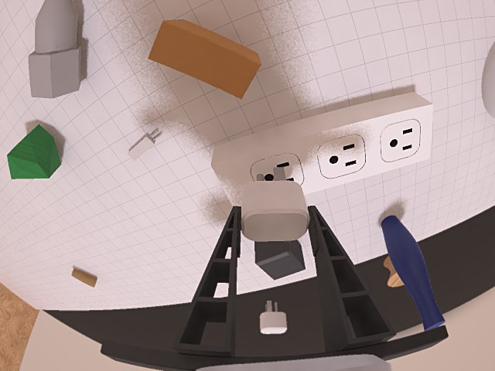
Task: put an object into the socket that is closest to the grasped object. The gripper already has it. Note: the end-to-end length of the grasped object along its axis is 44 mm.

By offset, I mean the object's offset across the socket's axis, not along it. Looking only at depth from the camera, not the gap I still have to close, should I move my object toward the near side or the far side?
Toward the far side.
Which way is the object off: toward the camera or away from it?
Toward the camera, 2.3 mm.
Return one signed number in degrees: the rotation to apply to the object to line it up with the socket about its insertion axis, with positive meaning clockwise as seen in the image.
-19
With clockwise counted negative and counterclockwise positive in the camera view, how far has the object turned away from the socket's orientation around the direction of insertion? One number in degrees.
-19°
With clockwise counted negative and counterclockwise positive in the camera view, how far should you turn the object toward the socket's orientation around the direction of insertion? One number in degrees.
+19°
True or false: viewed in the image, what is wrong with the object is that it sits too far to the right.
False
